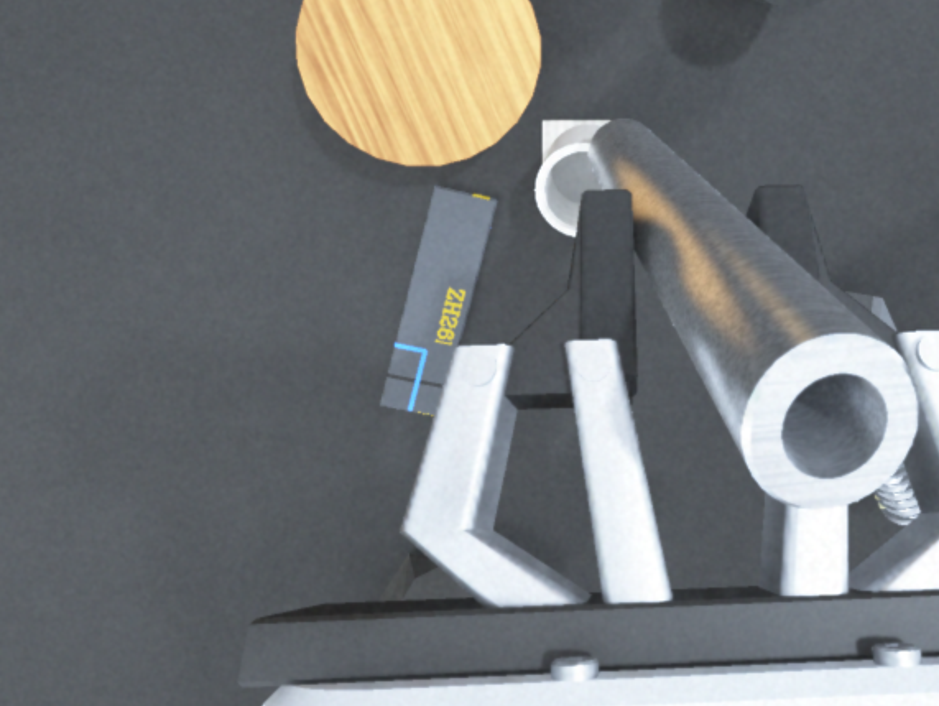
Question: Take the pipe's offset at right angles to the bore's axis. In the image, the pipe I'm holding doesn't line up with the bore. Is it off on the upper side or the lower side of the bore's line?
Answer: upper
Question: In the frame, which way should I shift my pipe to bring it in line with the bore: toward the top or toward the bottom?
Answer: bottom
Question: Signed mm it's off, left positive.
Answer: -10.1 mm
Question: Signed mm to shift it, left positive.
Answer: 10.1 mm
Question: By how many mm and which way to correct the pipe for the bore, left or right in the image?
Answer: 10.1 mm left
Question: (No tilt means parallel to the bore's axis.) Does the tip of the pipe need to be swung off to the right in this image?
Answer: Yes.
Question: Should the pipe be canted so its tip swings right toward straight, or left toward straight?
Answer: Right
